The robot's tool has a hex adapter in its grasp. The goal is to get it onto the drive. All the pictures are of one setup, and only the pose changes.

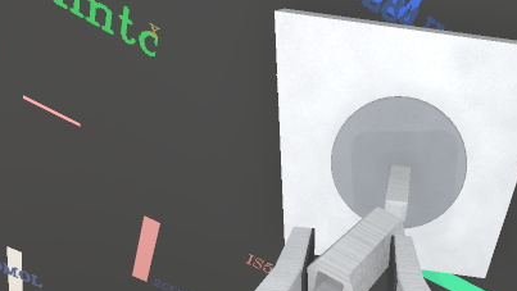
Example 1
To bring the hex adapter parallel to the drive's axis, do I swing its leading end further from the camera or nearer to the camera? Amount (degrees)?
0°
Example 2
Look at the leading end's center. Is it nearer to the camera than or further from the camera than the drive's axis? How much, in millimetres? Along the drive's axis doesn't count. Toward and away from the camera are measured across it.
further, 1.6 mm
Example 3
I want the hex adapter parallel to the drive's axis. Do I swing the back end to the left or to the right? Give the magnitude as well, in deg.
right, 20°
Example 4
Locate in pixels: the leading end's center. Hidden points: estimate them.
[383, 231]
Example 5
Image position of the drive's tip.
[395, 213]
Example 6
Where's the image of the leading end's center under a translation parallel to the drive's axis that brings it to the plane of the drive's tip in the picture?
[386, 215]

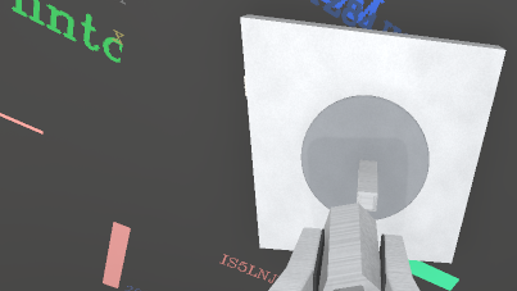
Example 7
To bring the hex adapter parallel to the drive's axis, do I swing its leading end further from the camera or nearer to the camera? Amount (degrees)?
further, 4°
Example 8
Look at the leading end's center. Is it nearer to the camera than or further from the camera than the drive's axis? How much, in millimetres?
nearer, 3.4 mm
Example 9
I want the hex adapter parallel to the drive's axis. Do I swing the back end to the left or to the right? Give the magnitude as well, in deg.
left, 3°
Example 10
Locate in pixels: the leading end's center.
[349, 224]
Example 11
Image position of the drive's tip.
[366, 203]
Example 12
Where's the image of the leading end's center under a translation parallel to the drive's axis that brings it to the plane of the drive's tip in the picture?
[352, 195]

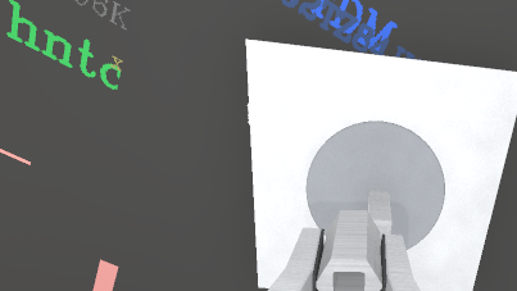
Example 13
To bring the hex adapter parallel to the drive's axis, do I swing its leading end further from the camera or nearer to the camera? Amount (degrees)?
0°
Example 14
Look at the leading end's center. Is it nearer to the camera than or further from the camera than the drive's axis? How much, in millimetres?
nearer, 0.1 mm
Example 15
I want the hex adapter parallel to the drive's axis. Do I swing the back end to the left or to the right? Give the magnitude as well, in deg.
0°
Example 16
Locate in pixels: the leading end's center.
[353, 231]
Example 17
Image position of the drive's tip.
[379, 232]
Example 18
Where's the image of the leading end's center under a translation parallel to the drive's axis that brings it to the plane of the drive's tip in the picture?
[354, 231]

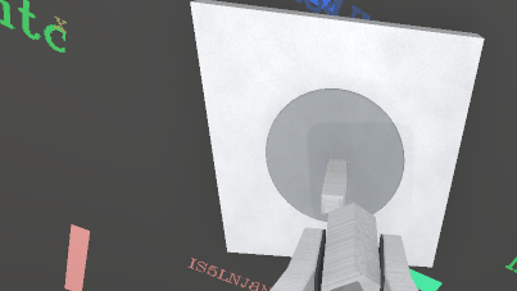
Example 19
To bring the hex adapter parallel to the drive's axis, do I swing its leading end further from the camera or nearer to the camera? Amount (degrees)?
further, 1°
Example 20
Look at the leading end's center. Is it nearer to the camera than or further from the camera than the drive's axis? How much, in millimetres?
further, 0.8 mm
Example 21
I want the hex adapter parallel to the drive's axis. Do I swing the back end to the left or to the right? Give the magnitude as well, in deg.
left, 2°
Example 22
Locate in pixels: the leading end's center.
[350, 225]
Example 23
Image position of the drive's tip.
[332, 207]
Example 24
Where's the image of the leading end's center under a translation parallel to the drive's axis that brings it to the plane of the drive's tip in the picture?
[351, 211]

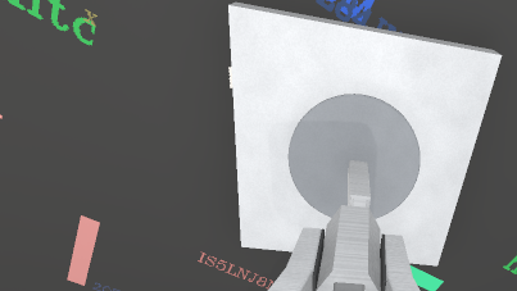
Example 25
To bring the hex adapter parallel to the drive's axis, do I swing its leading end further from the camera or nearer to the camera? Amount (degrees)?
0°
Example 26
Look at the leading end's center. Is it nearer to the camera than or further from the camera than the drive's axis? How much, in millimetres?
nearer, 2.3 mm
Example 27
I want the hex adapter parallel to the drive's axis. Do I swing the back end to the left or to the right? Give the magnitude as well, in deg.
right, 3°
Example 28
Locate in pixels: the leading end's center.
[353, 226]
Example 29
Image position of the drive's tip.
[359, 207]
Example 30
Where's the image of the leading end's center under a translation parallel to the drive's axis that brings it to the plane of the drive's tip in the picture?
[353, 202]
